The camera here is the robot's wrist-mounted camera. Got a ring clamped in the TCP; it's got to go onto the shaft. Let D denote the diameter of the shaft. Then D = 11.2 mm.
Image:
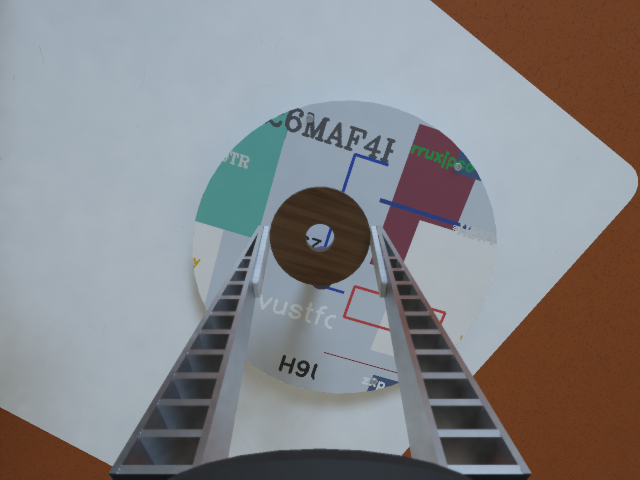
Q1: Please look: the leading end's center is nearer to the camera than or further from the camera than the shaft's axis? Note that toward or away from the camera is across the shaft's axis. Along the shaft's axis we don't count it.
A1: Nearer
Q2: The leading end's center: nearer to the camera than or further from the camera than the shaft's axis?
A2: Nearer
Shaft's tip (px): (321, 279)
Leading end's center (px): (320, 235)
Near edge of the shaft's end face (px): (321, 268)
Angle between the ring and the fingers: 22 deg
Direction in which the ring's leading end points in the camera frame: [0.00, -0.24, 0.97]
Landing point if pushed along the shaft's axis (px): (320, 228)
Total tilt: 0 deg
